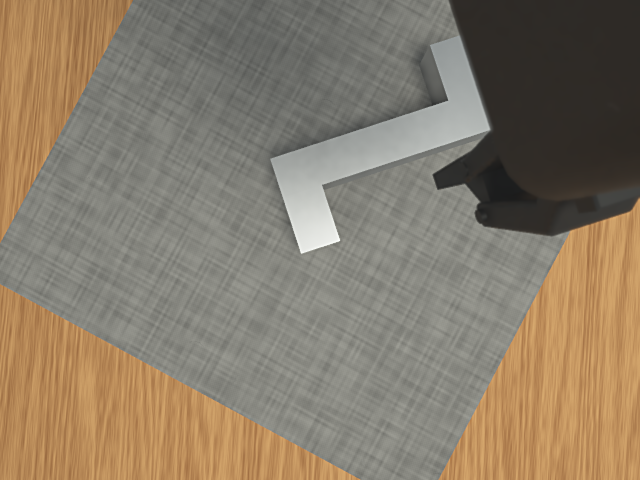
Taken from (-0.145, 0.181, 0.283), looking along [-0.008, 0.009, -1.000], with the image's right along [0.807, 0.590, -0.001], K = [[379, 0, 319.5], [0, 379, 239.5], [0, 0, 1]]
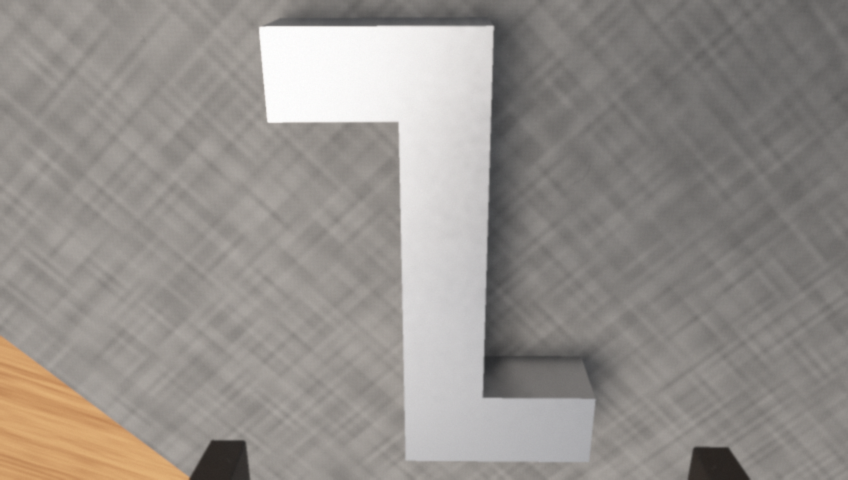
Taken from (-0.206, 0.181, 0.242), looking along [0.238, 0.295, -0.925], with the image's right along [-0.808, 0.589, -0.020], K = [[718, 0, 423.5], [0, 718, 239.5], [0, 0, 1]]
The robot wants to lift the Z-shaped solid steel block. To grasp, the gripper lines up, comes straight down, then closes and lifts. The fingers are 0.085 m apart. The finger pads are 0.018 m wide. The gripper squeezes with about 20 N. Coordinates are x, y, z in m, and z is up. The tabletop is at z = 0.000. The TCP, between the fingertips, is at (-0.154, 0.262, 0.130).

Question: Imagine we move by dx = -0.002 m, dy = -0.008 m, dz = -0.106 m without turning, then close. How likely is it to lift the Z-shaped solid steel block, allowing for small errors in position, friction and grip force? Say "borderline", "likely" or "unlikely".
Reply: borderline

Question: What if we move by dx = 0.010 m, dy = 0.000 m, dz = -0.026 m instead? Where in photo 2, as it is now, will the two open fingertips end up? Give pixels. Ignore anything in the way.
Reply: (243, 421) and (610, 426)

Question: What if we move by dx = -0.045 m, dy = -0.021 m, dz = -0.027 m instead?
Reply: (381, 221) and (794, 225)

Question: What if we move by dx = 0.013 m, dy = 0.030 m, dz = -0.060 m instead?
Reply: (335, 423) and (630, 427)

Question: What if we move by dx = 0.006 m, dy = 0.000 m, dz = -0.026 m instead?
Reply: (258, 412) and (627, 417)

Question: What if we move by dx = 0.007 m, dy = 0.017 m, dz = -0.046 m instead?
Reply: (316, 411) and (639, 416)
